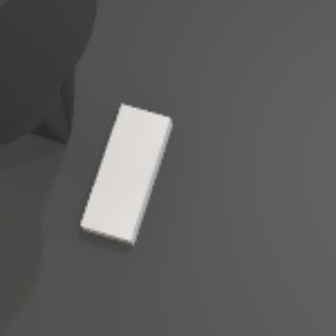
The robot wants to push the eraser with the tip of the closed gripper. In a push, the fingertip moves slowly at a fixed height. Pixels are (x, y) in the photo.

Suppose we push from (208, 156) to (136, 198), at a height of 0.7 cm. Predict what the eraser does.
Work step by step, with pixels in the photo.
In the photo, it goes mostly left.
The center of mass is at (127, 174).
The push's line passes below the center of mass.
Pushing left, below the center of mass, turns it clockwise.
Answer: It slides, and turns clockwise by about 15° (seen from above).
